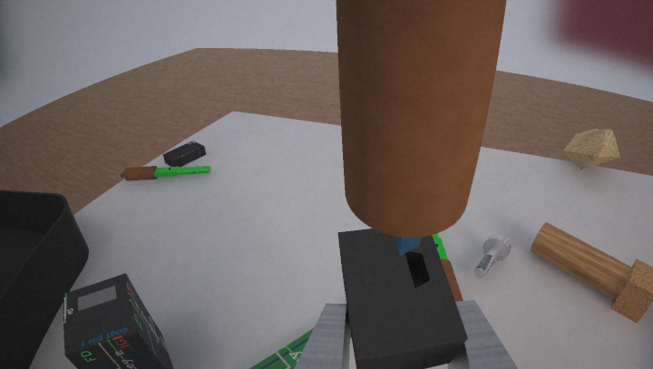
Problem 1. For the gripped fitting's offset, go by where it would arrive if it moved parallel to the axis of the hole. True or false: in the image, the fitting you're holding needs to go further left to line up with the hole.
False
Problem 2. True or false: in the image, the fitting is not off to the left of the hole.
False
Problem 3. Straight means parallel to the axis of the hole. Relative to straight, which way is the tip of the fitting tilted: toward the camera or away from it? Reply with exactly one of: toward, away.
toward
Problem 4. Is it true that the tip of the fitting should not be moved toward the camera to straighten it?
Yes
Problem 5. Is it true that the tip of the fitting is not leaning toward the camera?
No
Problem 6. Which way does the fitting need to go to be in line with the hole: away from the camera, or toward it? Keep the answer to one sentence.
It needs to go away from the camera.
